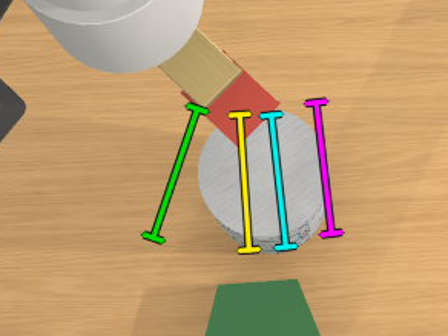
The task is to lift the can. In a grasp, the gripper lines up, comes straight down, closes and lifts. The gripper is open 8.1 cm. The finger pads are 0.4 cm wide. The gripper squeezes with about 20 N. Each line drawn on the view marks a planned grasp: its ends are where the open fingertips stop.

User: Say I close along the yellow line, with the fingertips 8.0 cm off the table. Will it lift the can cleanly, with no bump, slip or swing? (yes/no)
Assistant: yes
